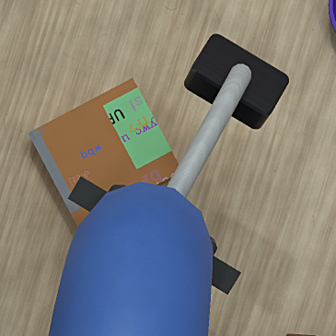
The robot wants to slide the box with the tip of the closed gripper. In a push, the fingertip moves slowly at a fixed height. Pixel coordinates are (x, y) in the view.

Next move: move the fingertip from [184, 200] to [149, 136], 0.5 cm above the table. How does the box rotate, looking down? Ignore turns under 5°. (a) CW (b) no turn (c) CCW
c

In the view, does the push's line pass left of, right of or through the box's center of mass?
Right of it

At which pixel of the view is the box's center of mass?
[105, 154]

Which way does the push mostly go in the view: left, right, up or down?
up
